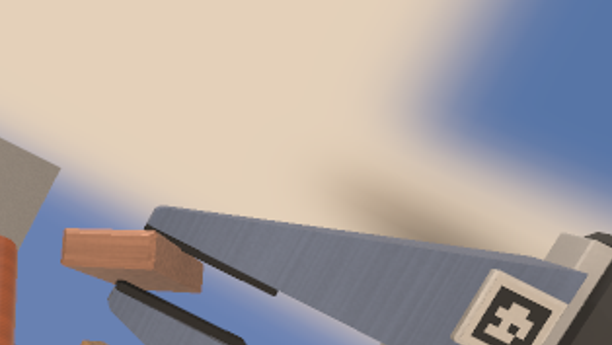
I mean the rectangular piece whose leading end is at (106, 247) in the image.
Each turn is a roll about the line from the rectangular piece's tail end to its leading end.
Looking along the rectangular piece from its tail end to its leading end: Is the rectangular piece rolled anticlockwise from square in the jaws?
No
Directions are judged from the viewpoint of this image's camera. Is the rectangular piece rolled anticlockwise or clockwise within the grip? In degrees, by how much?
26 degrees anticlockwise
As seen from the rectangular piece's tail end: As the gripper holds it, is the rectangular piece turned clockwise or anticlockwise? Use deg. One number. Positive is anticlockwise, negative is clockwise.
-26
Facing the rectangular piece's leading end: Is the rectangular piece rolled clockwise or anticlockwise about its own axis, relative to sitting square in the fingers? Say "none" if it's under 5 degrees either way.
Anticlockwise
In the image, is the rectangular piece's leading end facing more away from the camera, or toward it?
Toward
